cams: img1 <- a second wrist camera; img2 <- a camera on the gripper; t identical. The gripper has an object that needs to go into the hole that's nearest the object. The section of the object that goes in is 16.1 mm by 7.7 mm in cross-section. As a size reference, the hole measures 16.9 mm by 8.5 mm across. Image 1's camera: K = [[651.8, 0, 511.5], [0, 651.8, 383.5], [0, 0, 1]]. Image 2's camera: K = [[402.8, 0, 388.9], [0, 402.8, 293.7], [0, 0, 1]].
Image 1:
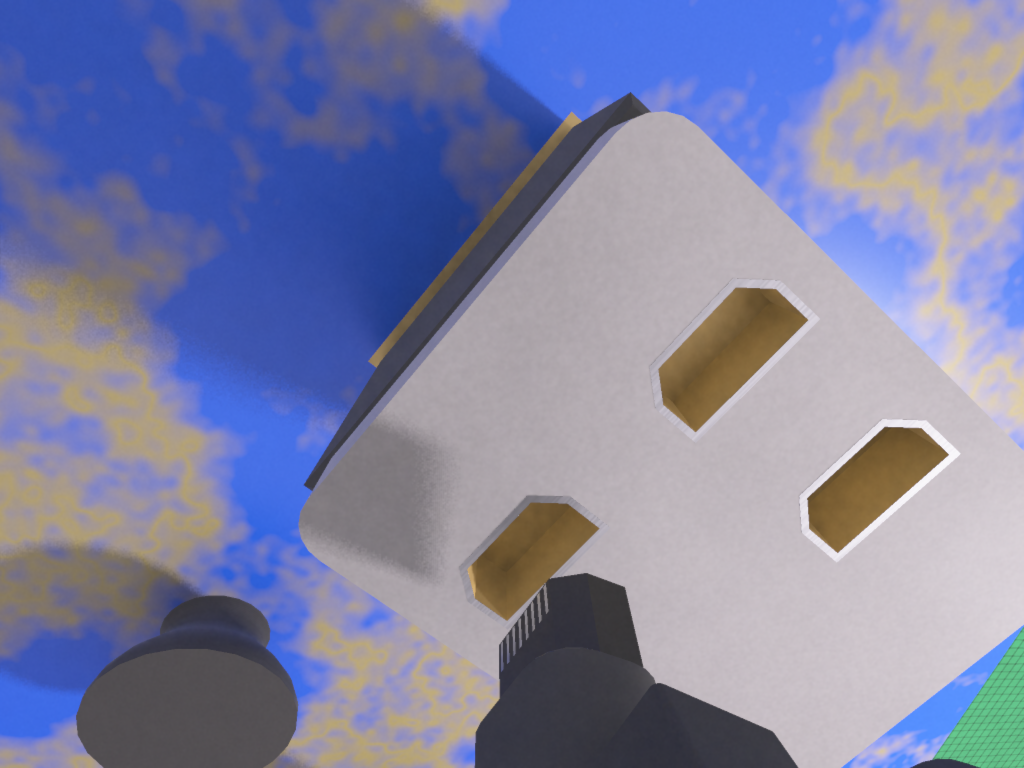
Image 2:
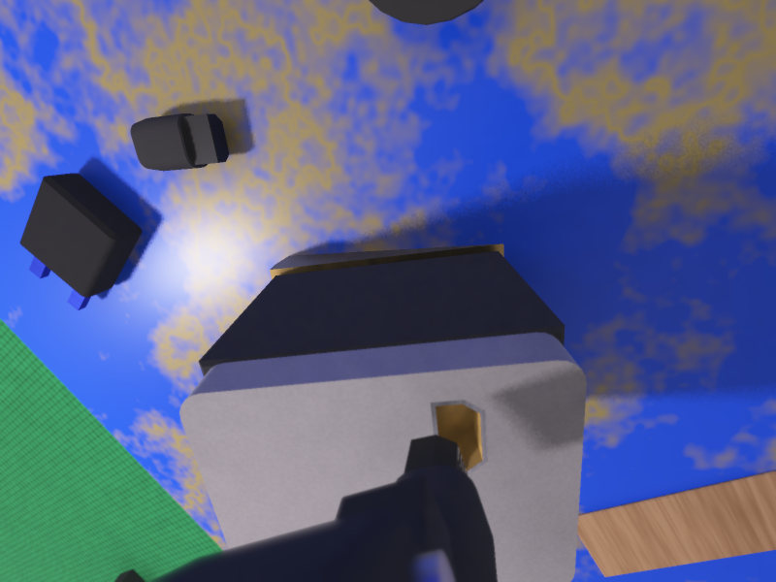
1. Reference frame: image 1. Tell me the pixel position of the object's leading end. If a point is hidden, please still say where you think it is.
[554, 621]

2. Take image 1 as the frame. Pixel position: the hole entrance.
[525, 556]

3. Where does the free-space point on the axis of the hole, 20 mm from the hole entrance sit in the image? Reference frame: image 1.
[534, 680]

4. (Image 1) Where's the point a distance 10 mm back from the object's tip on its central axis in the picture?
[563, 708]

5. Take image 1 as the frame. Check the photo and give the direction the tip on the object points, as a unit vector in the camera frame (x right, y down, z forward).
[-0.03, -0.50, 0.87]

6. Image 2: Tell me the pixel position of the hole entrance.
[460, 439]

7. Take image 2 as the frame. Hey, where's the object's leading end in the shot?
[445, 473]

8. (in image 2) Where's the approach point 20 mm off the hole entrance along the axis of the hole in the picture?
[478, 529]

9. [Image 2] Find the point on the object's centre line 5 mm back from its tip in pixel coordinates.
[444, 493]

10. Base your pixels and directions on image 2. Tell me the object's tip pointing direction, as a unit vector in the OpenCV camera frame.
[0.18, -0.23, 0.96]

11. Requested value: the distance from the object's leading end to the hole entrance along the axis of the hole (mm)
8.7 mm

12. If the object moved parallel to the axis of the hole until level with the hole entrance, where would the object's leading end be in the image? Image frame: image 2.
[440, 440]

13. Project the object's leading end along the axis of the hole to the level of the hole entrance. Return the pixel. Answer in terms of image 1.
[548, 574]

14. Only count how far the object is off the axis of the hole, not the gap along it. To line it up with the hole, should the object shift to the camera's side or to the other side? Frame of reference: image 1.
the camera's side

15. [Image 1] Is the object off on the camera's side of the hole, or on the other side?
the other side

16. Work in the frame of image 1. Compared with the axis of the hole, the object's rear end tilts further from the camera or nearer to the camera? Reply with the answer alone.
further

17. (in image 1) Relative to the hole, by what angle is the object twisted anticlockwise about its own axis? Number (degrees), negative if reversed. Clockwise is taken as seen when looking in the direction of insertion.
13

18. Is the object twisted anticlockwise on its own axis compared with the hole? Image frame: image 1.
yes
